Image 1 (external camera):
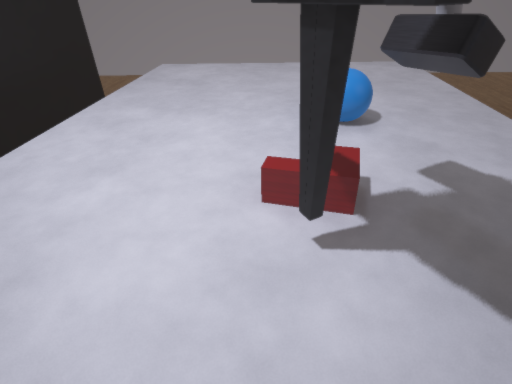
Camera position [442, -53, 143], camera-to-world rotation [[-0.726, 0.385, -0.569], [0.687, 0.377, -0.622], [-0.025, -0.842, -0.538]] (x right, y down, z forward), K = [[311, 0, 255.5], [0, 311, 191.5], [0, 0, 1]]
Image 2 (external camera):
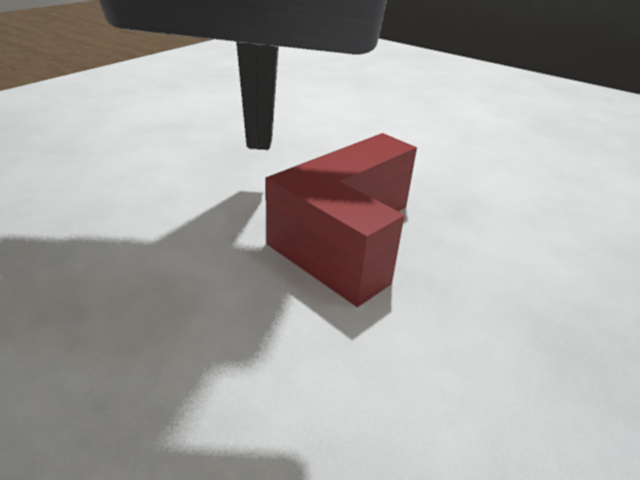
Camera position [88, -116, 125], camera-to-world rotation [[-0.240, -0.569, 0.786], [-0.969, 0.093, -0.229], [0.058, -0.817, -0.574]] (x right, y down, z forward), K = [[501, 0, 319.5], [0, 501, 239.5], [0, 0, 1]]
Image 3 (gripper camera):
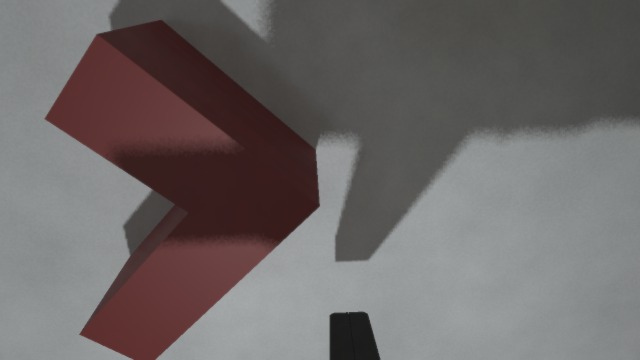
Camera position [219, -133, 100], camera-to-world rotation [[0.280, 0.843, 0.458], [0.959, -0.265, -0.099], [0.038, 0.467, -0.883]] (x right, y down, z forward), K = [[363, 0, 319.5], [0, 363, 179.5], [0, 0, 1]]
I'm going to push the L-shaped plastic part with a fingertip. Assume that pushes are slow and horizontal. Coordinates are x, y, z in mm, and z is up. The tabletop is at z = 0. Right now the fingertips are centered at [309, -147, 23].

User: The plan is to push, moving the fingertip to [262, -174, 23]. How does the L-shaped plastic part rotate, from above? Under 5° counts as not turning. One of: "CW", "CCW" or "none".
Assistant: none

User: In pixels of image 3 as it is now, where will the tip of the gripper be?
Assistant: [199, 222]

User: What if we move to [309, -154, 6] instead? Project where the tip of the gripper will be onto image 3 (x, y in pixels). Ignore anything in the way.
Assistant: [325, 286]

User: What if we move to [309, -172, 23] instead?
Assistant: [272, 339]

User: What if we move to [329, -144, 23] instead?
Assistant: [372, 358]

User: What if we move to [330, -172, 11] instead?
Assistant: [293, 348]

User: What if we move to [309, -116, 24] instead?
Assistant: [450, 301]
